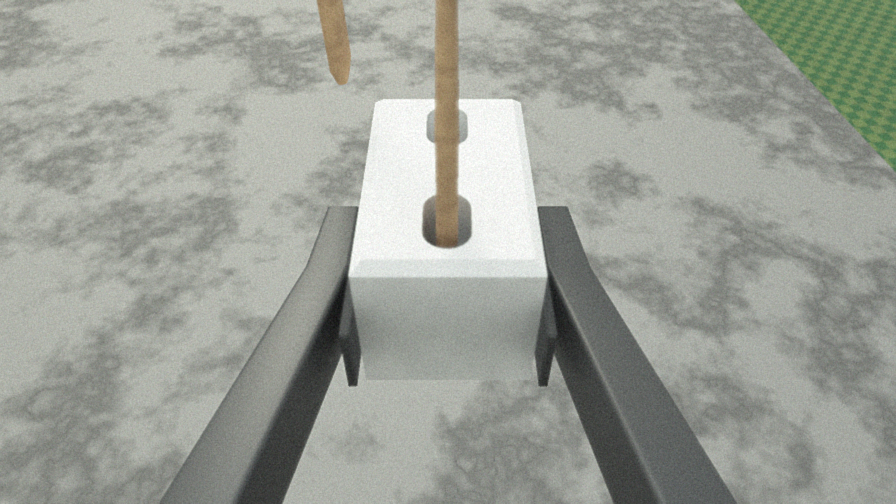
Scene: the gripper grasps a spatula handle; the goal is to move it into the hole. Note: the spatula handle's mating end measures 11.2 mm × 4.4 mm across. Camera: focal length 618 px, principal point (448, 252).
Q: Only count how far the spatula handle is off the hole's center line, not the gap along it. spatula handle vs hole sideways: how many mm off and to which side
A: 24 mm, left

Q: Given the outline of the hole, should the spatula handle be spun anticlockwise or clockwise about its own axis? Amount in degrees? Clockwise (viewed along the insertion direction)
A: 0.0 deg

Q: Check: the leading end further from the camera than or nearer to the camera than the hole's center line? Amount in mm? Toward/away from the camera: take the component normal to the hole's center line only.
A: Further, 13 mm

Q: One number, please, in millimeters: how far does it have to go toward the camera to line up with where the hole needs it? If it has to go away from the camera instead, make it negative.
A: +13 mm

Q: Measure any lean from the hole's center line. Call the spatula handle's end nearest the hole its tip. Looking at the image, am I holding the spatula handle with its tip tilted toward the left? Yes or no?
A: No

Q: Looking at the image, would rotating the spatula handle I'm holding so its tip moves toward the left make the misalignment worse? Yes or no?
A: No
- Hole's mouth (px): (447, 125)
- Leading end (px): (343, 77)
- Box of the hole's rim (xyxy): [425, 106, 468, 146]
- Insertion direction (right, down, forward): [0.00, 0.70, 0.71]
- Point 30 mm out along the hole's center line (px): (447, 3)
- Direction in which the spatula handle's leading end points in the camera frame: [0.04, 0.70, 0.71]
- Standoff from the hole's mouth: 7 mm
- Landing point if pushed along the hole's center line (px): (346, 101)
